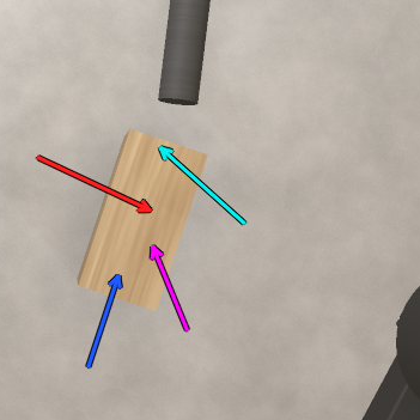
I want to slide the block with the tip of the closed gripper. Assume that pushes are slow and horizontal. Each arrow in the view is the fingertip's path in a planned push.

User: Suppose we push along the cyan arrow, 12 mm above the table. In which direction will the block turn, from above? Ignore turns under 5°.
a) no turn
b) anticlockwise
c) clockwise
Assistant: b
